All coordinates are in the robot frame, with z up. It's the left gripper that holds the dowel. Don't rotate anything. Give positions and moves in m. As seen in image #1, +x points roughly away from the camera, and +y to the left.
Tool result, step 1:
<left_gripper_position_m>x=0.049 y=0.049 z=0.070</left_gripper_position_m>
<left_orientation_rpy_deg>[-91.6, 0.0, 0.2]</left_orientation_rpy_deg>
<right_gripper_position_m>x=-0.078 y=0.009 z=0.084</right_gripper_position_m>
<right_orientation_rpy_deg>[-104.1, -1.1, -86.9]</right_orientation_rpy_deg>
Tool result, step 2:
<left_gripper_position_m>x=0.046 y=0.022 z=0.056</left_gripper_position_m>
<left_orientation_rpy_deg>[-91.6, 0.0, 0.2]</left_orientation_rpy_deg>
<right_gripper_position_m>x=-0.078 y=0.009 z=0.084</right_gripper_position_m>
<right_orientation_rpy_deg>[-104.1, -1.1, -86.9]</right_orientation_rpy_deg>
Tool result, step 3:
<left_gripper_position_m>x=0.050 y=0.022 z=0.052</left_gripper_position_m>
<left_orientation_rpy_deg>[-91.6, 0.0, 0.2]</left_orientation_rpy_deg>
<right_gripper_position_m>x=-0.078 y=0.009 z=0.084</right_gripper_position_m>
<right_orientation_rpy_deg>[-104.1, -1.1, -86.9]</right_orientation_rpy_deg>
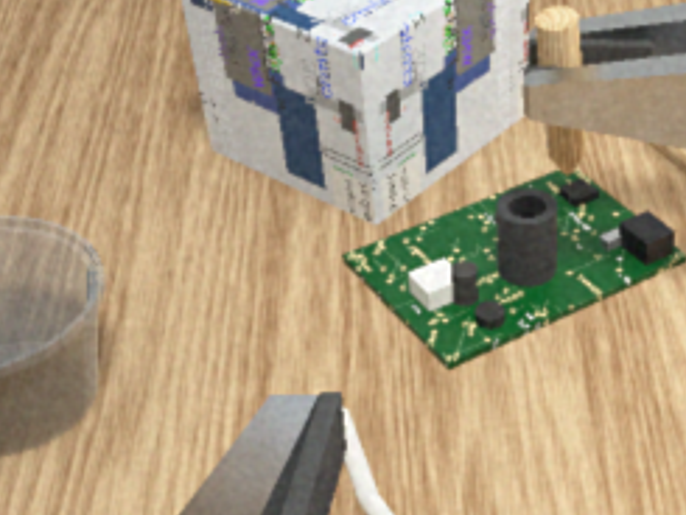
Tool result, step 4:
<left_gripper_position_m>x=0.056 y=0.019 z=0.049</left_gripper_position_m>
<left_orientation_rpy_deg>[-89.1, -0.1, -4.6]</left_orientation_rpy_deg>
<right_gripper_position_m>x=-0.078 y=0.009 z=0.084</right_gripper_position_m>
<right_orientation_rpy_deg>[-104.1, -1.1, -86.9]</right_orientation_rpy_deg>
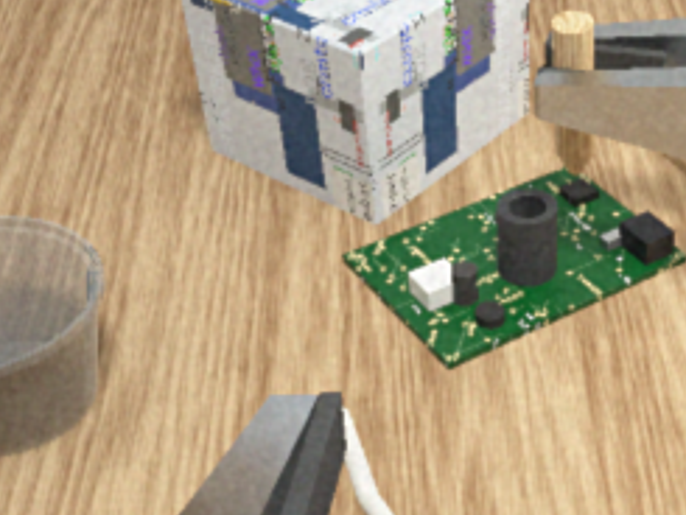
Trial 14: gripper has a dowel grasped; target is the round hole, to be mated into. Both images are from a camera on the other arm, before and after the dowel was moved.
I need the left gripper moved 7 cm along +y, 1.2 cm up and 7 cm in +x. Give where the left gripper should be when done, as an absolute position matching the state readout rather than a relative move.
x=0.126 y=0.089 z=0.061
